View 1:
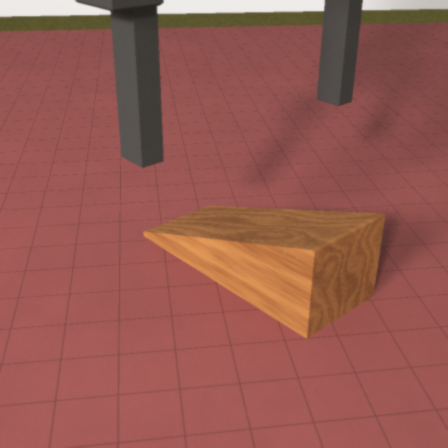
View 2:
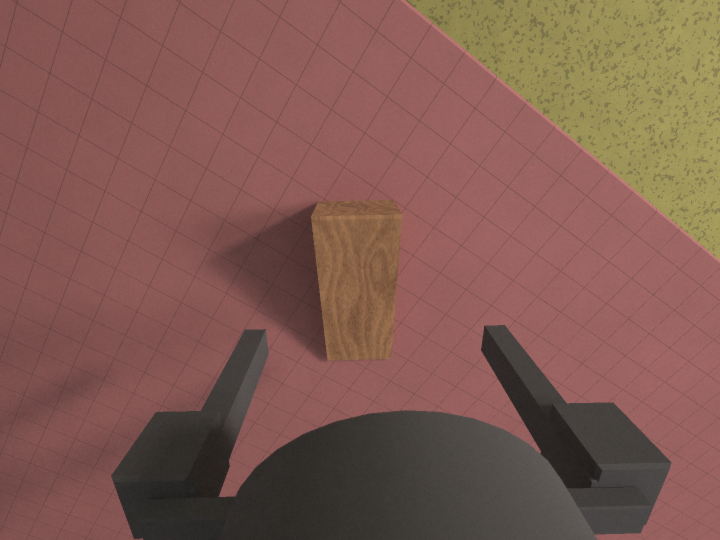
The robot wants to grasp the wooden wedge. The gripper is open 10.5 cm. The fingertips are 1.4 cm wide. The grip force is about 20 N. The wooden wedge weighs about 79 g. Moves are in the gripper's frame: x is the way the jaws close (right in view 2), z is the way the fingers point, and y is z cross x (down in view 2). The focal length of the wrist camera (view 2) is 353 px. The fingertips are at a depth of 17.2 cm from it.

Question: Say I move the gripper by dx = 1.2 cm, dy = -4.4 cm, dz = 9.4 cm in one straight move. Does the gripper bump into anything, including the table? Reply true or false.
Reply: true

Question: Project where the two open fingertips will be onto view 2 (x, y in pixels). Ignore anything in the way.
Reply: (309, 211) and (461, 209)

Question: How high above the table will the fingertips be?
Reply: -1.7 cm

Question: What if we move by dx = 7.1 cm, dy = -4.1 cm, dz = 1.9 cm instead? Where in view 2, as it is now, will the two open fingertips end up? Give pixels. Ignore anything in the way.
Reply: (411, 246) and (620, 243)

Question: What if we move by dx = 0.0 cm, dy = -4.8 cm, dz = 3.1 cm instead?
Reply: (271, 229) and (472, 226)

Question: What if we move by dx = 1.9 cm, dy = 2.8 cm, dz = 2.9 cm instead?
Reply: (315, 355) and (492, 352)

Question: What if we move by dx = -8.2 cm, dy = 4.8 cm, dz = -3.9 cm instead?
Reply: (67, 490) and (313, 484)
